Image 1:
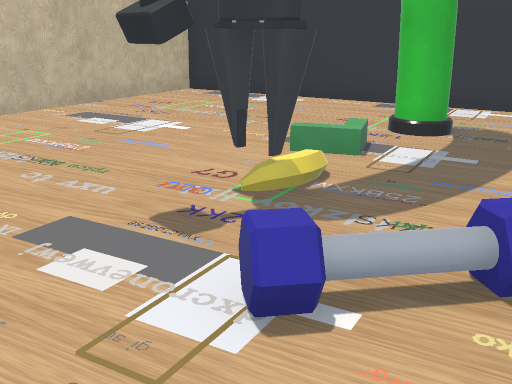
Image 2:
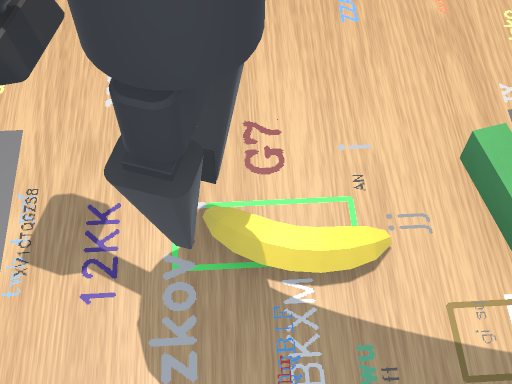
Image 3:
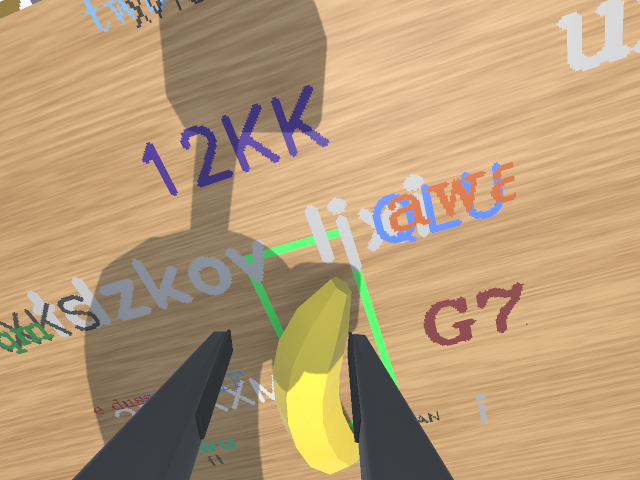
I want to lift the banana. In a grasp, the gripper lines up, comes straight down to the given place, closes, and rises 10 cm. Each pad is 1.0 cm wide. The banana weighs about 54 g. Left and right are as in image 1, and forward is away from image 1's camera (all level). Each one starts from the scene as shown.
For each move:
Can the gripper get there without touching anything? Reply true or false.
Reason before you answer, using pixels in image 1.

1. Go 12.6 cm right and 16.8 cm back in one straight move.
Path of the gripper's tip: (256, 150) to (481, 217)
Height above the table: 3.9 cm to 3.9 cm
After 17.9 cm, a finger hits the dumbbell at (477, 209).
Answer: false

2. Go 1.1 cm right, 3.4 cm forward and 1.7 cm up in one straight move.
Path of the gripper's tip: (256, 150) to (268, 124)
Height above the table: 3.9 cm to 5.7 cm
Nothing is in the way.
Answer: true

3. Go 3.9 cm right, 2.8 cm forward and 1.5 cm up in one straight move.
Path of the gripper's tip: (256, 150) to (299, 129)
Height above the table: 3.9 cm to 5.4 cm
Nothing is in the way.
Answer: true

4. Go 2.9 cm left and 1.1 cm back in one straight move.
Path of the gripper's tip: (256, 150) to (222, 153)
Height above the table: 3.9 cm to 3.9 cm
Nothing is in the way.
Answer: true
